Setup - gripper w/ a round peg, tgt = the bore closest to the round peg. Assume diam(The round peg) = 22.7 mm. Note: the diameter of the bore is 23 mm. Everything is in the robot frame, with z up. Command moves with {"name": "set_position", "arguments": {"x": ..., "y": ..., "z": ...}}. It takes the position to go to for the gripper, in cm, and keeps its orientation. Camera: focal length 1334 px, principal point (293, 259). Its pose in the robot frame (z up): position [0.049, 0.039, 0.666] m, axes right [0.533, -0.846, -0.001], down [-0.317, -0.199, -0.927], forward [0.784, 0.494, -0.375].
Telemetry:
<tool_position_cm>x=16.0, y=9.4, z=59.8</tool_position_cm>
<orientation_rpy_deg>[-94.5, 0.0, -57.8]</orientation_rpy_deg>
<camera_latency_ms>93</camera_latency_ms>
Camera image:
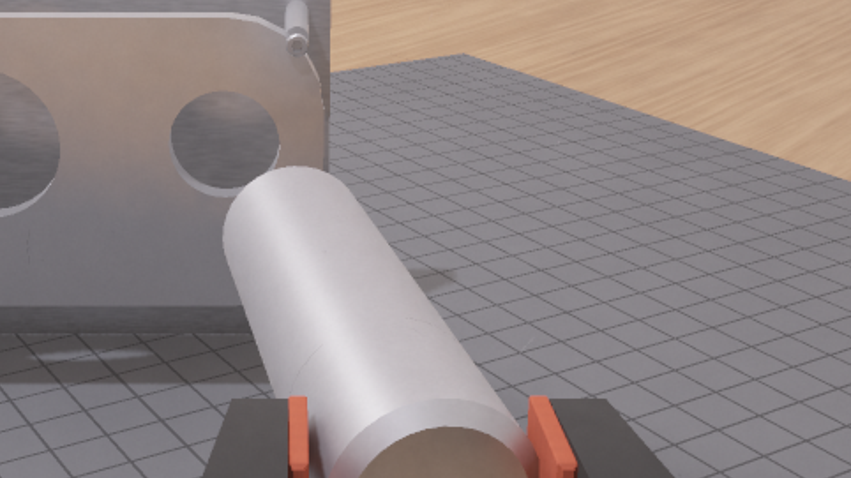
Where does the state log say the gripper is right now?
x=16.0, y=9.4, z=59.8
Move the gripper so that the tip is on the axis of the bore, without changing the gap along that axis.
{"name": "set_position", "arguments": {"x": 15.3, "y": 10.6, "z": 59.2}}
